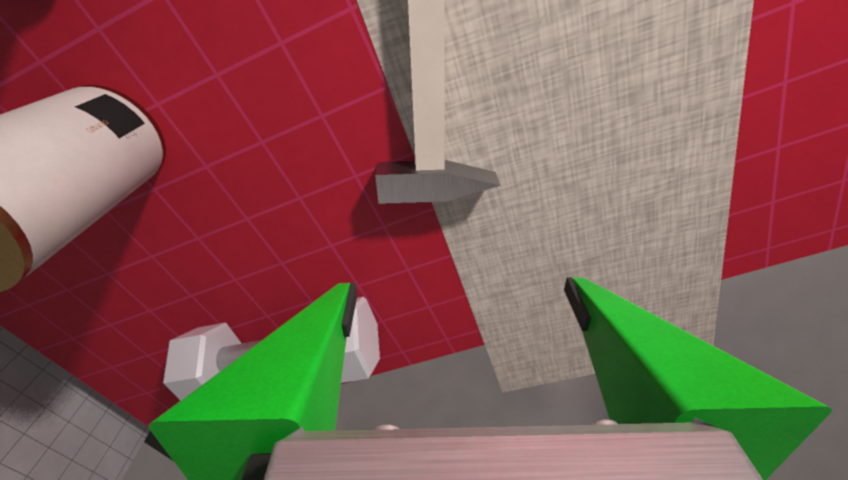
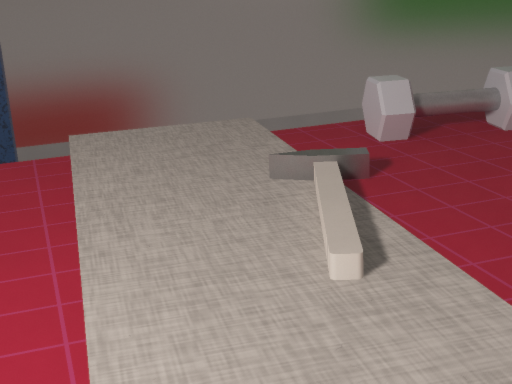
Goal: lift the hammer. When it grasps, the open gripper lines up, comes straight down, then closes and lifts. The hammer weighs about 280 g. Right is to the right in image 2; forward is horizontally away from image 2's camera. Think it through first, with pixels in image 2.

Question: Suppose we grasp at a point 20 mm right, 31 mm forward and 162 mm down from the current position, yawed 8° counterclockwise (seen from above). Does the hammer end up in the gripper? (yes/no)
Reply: Open fingertips: [303, 169] and [377, 164]
Their height above the table: 12 mm
Way in: clear.
The fingers overlap it by 10 mm from their tips.
Width at the pads: 46 mm
Once gripped, the pads press on it about 5° from head-on.
Weight: about 280 g
Center of mass: [328, 169], 17 mm horizontally from the middle of where it's gripped
The pads can hold that.
Answer: yes
